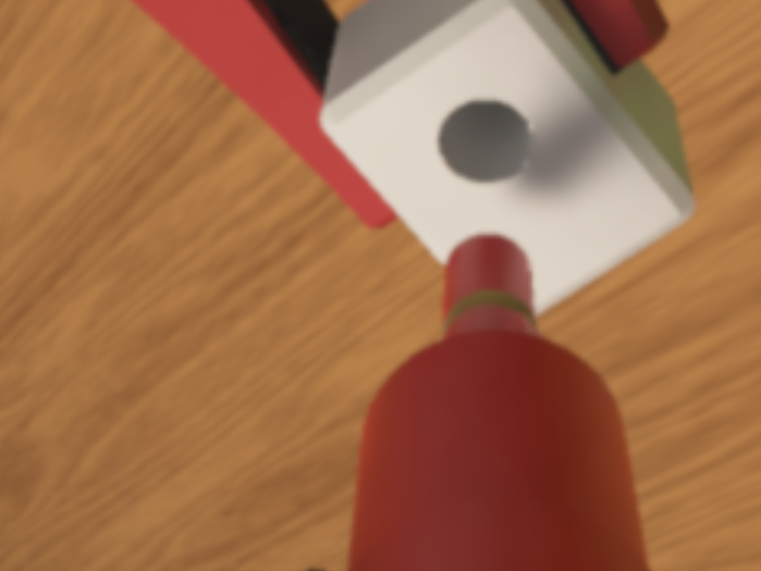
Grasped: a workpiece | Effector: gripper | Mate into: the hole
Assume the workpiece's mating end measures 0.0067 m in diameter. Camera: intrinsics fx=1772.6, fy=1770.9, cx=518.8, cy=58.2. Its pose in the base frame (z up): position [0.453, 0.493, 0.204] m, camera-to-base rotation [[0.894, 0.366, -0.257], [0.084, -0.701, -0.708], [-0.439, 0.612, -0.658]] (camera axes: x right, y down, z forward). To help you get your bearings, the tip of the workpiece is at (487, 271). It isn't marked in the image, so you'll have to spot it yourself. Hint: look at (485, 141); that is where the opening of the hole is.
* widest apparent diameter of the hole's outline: 94 px
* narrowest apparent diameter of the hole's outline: 83 px
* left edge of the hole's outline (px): (438, 141)
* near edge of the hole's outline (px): (486, 99)
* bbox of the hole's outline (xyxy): [438, 99, 532, 183]
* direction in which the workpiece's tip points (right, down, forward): [-0.03, -0.30, 0.95]
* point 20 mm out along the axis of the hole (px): (483, 271)
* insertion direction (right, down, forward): [-0.01, -0.42, 0.91]
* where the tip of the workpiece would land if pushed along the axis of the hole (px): (488, 202)
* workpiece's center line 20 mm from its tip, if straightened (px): (485, 429)
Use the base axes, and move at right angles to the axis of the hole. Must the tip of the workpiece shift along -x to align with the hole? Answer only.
yes
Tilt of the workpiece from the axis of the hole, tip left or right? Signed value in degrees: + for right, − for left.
-1
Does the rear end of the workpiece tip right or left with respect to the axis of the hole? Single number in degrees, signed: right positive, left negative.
1
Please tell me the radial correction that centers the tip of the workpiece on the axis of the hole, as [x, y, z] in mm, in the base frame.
[-1.5, 5.2, -1.5]
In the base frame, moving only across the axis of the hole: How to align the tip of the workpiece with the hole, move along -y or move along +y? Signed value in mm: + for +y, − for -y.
5.2
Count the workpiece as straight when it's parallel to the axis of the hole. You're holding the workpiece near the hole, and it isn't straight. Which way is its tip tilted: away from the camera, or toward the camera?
away
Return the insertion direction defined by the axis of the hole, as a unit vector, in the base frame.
[-0.39, -0.35, -0.85]
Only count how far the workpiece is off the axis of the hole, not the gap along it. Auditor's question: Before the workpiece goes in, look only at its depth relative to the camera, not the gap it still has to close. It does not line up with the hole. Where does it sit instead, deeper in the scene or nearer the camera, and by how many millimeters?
Deeper in the scene, 5.6 mm
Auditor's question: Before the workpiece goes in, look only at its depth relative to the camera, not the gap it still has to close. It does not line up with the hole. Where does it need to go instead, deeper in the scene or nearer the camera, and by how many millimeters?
Nearer the camera, 5.6 mm
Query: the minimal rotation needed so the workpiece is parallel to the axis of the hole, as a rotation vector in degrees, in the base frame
[7, -1, -3]
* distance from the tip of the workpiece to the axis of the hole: 5.6 mm
